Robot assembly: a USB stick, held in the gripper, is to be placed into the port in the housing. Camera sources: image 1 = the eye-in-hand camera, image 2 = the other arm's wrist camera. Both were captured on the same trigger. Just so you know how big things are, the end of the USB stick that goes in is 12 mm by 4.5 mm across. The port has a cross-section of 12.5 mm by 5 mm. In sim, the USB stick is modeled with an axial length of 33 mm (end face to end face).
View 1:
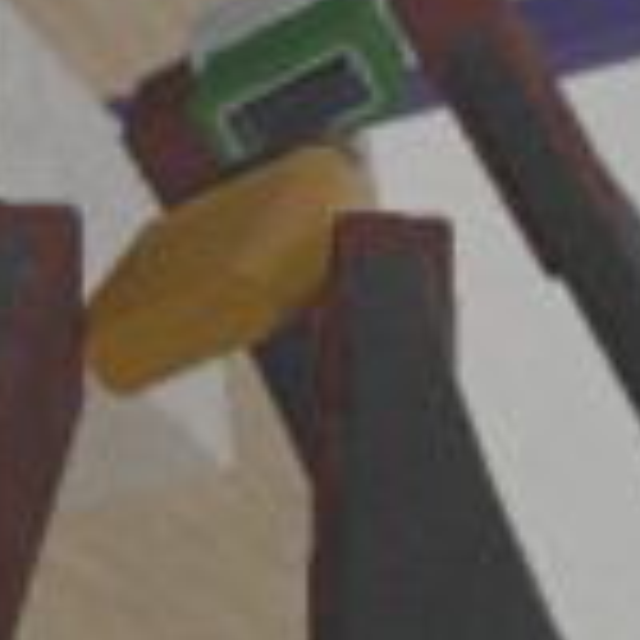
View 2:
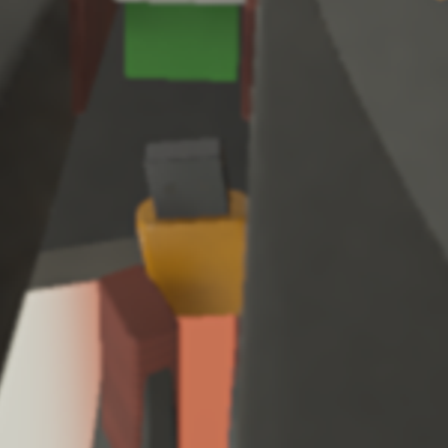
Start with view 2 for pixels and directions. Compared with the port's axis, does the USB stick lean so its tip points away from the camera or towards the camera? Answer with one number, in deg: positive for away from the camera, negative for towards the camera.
-4.8

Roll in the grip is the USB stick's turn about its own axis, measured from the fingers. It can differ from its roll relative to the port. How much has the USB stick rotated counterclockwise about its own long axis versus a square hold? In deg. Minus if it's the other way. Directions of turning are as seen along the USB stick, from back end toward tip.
30.1

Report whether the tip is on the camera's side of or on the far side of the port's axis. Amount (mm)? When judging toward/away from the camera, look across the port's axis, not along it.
Far side, 1 mm

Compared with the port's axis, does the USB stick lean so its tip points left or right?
Left

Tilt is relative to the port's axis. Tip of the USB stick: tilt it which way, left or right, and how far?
8.1° to the right
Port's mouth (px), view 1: [297, 107]
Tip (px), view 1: [285, 167]
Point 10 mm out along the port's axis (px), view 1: [291, 148]
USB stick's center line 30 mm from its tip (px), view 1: [189, 317]
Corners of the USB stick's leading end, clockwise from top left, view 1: [208, 172], [337, 112], [364, 161], [235, 220]
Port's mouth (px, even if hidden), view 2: [183, 63]
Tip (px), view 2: [183, 149]
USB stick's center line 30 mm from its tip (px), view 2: [208, 291]
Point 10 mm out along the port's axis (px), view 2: [183, 120]
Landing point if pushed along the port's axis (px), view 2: [183, 61]
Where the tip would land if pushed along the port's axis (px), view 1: [295, 101]
